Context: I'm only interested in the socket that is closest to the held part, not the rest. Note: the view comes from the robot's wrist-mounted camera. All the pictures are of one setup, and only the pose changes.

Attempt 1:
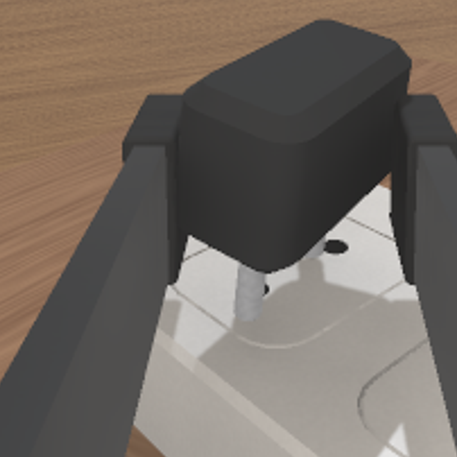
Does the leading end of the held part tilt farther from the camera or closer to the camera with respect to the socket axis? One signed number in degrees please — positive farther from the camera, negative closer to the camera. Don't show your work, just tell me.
7.1
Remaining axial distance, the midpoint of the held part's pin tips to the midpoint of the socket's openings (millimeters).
0.9 mm

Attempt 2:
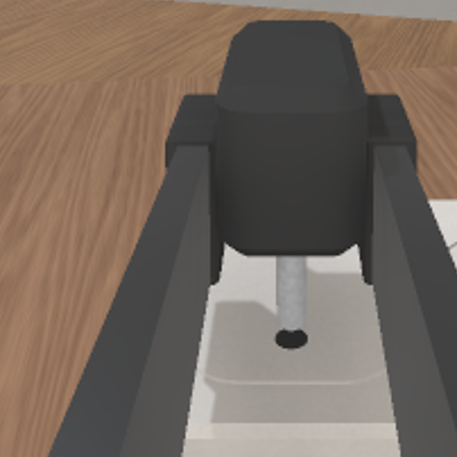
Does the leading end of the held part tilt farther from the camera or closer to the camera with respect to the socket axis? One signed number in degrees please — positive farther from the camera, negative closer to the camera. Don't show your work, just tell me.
0.0
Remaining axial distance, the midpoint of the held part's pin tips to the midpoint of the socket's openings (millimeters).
2.4 mm

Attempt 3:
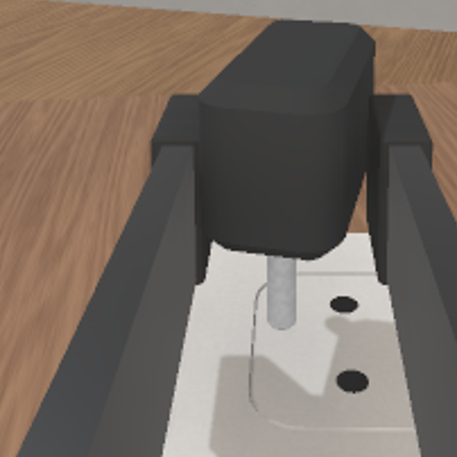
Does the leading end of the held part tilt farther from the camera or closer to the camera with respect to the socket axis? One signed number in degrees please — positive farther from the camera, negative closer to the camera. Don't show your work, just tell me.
0.0
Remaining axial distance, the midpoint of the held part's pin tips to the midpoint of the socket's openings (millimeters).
9.0 mm

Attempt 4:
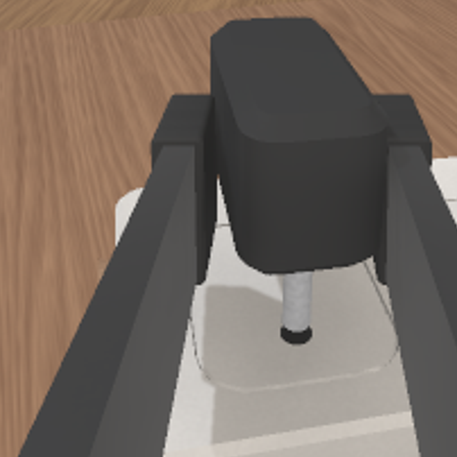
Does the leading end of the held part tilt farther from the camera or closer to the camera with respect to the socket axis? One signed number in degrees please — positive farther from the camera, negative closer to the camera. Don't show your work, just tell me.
-0.6
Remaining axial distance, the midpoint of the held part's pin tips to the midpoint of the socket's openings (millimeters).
1.4 mm

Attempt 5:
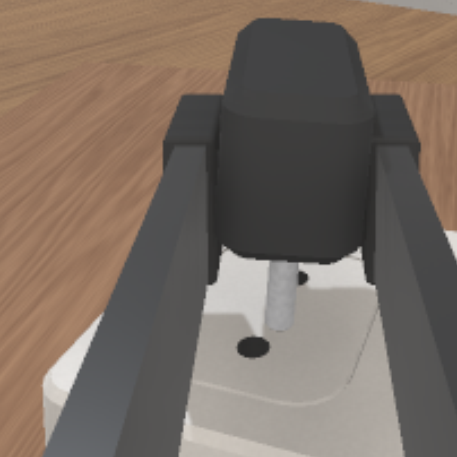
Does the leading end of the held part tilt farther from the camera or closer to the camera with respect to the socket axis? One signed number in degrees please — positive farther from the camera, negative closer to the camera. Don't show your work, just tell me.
1.9
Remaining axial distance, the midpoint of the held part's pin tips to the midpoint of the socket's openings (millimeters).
3.0 mm

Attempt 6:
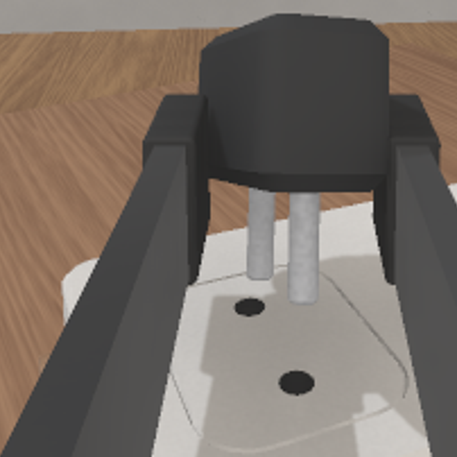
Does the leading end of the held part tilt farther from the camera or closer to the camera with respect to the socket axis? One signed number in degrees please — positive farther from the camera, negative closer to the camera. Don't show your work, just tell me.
-21.7
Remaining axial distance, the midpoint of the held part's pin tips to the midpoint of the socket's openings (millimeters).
6.5 mm
